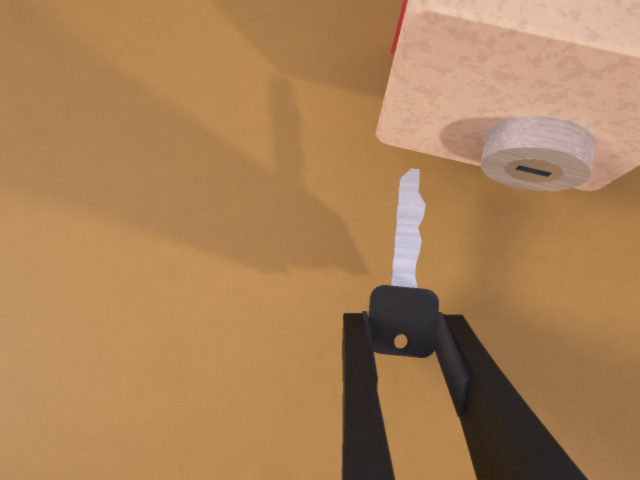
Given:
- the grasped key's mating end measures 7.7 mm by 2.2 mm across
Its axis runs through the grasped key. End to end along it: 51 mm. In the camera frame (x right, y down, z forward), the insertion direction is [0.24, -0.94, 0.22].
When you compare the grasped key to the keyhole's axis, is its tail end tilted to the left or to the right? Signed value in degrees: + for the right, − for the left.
7

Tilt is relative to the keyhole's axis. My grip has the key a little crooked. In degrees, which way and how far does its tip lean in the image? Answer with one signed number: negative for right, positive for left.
7°

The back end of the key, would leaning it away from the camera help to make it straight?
No

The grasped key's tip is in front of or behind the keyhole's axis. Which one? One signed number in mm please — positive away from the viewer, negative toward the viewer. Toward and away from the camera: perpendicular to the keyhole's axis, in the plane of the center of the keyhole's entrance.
9

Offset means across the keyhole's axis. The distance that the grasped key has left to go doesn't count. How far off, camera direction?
9 mm too far from the camera.

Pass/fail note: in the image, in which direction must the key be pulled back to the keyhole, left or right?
Right

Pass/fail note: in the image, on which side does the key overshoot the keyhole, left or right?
Left
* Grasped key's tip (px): [414, 169]
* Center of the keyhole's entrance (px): [533, 170]
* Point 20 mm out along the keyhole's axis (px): [521, 247]
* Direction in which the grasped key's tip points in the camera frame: [0.10, -0.99, 0.10]
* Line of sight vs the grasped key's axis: 76 deg
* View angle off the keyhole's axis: 66 deg

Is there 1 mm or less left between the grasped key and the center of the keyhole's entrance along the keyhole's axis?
Yes
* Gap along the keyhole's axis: 0 mm
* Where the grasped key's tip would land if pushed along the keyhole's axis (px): [414, 168]
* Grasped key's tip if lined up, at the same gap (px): [533, 172]
